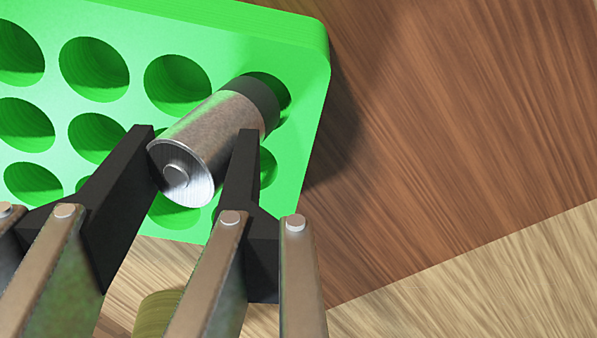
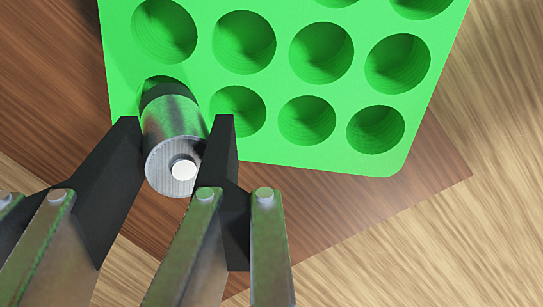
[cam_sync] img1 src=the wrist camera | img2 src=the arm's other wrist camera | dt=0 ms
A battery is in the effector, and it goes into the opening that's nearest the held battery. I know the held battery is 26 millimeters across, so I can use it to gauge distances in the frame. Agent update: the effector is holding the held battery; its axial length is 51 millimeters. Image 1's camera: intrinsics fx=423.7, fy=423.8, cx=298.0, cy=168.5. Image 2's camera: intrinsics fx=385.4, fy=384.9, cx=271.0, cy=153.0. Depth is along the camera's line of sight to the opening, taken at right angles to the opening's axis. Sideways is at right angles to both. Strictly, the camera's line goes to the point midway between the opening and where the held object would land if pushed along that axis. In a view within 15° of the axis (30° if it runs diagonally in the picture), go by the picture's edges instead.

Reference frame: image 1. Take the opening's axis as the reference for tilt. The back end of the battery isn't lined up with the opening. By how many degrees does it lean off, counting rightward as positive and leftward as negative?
-19°

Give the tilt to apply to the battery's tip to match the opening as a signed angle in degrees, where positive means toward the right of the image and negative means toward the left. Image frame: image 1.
-19°

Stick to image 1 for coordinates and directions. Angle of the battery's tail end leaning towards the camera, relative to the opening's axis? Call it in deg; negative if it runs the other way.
-7

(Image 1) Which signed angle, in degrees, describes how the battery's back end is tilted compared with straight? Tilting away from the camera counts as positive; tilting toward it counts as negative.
+7°

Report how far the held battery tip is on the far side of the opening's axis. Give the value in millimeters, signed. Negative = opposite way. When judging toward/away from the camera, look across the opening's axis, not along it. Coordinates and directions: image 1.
-0.2

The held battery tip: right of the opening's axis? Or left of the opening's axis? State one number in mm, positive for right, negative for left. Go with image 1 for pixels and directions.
-2.5
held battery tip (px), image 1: (251,106)
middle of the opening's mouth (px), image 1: (258,103)
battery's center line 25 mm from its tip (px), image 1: (219,136)
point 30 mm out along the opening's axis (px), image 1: (249,141)
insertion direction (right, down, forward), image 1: [0.03, -0.57, 0.82]
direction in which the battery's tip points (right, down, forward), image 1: [0.38, -0.54, 0.75]
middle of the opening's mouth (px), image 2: (166,103)
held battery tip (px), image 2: (169,109)
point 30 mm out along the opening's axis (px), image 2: (146,138)
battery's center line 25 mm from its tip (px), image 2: (175,135)
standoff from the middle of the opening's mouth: 4.4 mm
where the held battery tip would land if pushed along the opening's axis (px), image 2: (171,104)
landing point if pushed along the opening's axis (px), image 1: (252,101)

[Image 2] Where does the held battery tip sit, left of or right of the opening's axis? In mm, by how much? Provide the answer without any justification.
2.4 mm right

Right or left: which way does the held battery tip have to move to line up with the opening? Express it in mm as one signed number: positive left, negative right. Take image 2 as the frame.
2.4
